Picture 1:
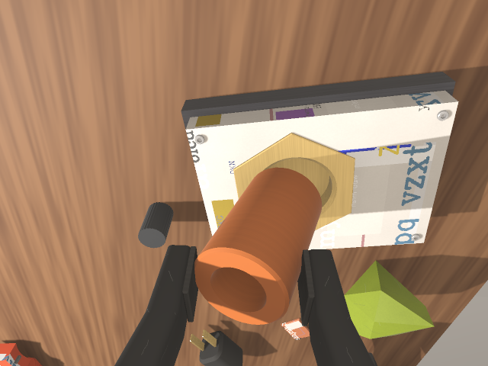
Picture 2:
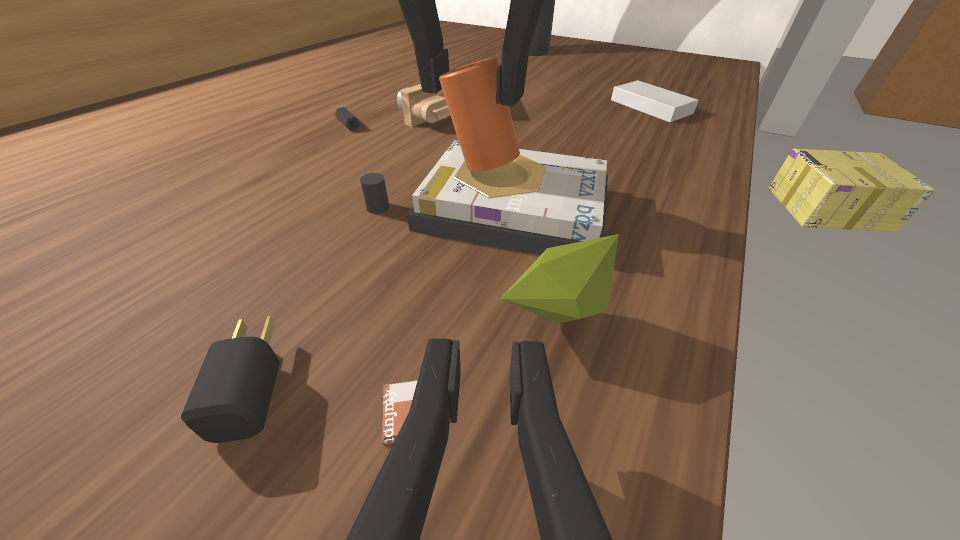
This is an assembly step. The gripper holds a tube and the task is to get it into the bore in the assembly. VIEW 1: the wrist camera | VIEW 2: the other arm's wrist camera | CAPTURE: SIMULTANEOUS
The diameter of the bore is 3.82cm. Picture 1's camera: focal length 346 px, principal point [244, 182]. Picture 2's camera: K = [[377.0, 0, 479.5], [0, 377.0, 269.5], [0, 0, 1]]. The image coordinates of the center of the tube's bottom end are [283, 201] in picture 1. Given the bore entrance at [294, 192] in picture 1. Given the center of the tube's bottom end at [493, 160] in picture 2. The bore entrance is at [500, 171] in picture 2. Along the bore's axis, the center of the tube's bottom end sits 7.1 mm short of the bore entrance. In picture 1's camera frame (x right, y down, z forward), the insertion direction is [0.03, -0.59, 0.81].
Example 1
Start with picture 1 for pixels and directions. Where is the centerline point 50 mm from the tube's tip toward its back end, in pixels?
[247, 272]

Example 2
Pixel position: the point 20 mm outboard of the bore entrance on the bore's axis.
[298, 218]

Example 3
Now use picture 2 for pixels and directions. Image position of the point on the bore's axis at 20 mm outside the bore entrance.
[502, 143]

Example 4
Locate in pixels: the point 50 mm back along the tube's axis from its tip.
[471, 82]

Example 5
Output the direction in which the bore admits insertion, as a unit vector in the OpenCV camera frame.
[-0.01, 0.73, 0.68]

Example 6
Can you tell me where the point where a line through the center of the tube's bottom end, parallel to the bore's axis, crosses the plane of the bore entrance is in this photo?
[492, 169]

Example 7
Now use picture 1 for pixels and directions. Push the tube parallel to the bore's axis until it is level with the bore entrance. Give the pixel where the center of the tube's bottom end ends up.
[282, 192]

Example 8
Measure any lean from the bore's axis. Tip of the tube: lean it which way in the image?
Left

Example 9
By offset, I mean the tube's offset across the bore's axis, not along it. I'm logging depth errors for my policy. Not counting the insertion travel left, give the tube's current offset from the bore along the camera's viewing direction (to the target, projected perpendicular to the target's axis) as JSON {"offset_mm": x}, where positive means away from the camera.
{"offset_mm": -1.1}

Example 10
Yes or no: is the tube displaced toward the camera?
Yes

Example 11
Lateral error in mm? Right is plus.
-5.9 mm

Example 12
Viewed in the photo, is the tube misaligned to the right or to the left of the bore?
Left

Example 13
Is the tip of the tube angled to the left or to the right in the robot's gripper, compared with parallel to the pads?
right

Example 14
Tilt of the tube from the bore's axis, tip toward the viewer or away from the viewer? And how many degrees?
away, 7 degrees
